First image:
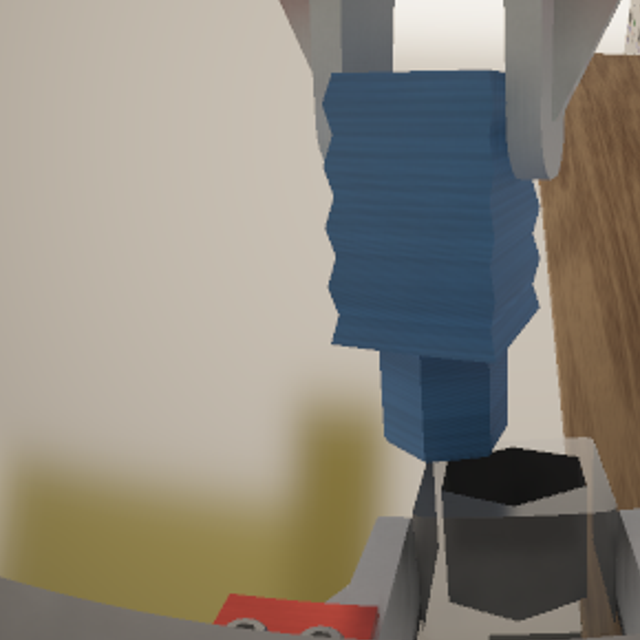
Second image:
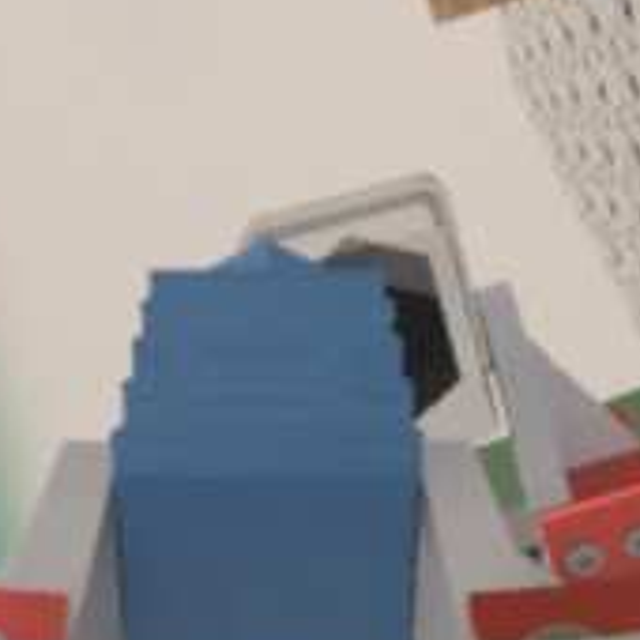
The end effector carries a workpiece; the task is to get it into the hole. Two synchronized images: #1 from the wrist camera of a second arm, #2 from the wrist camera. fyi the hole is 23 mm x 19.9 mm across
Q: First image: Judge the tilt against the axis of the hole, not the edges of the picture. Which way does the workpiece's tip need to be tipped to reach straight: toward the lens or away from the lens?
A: Toward the lens, by 7°.
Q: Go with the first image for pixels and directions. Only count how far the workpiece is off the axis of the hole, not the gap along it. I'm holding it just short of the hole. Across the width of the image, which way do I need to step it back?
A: To the right.
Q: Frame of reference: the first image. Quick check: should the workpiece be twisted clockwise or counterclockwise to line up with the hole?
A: counterclockwise
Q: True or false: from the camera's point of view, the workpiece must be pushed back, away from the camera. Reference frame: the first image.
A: False
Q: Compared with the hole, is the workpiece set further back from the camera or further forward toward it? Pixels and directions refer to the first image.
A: Further back
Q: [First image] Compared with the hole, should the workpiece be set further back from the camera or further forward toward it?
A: Further forward
